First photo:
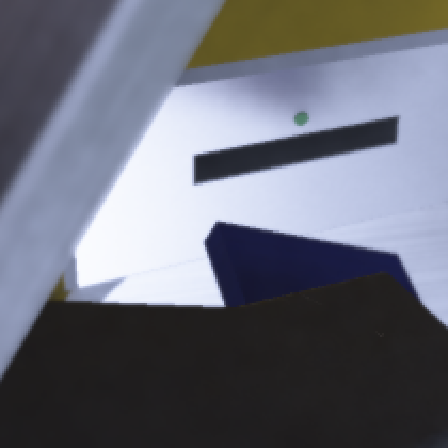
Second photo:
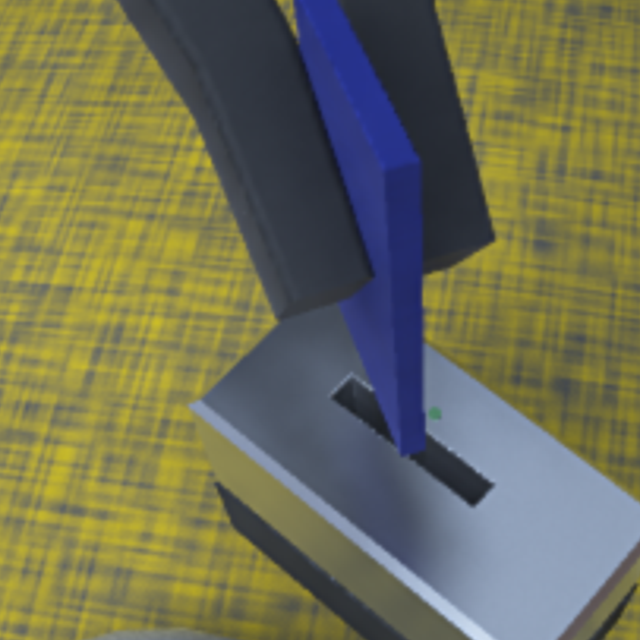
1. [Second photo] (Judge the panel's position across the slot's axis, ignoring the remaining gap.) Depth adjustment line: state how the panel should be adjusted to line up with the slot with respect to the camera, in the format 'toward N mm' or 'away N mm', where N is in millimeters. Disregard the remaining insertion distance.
toward 1.7 mm
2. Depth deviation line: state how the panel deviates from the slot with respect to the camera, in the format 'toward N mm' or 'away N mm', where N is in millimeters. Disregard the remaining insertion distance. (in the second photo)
away 1.7 mm
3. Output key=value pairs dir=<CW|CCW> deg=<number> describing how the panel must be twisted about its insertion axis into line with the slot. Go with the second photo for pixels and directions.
dir=CCW deg=29
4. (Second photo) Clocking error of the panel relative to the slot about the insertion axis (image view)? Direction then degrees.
CW 29 deg
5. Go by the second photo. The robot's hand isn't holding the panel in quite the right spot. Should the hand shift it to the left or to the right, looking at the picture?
It should shift it to the right.
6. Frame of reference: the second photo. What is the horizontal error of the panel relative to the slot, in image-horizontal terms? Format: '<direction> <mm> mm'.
left 4.2 mm
